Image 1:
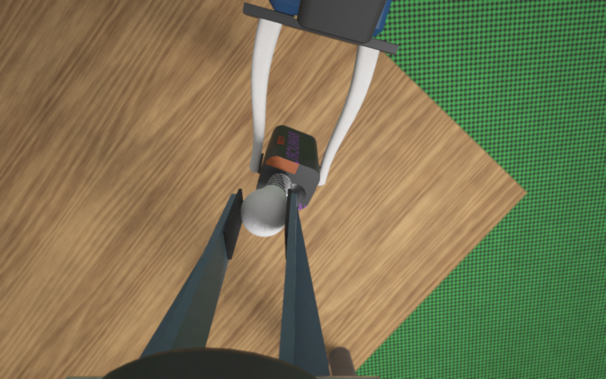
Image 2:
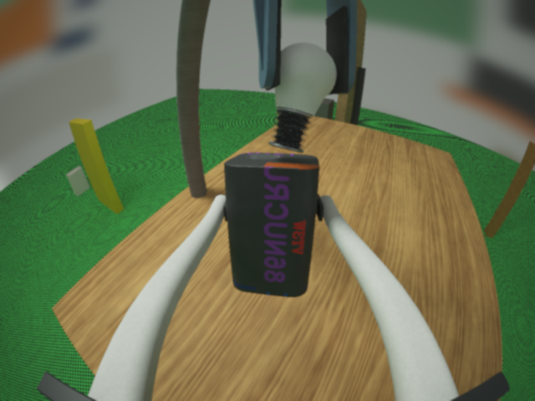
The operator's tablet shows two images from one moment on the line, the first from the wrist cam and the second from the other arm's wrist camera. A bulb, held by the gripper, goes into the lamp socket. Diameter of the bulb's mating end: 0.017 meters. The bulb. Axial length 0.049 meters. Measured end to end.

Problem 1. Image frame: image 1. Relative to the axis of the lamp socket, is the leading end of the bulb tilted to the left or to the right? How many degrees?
Right, 12.4°

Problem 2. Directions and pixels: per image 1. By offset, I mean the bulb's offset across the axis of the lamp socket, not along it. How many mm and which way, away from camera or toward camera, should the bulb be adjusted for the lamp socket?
11.2 mm away from the camera.

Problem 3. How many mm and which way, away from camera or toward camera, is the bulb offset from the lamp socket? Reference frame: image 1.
11.2 mm toward the camera.
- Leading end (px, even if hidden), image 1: (281, 183)
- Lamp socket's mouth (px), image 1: (293, 194)
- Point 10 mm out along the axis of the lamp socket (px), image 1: (293, 201)
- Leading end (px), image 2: (286, 148)
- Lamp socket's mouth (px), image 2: (262, 156)
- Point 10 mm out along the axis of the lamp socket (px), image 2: (262, 135)
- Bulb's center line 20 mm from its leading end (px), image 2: (296, 105)
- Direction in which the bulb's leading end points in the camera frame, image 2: [-0.22, 0.94, 0.27]
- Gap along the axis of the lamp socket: 0.0052 m
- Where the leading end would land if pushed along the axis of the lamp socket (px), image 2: (285, 160)
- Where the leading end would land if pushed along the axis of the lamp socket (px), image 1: (281, 179)

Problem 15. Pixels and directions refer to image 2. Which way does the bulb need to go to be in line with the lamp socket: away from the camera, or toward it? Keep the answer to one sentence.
It needs to go away from the camera.

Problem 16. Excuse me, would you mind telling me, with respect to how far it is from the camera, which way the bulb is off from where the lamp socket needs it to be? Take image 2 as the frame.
Too near the camera
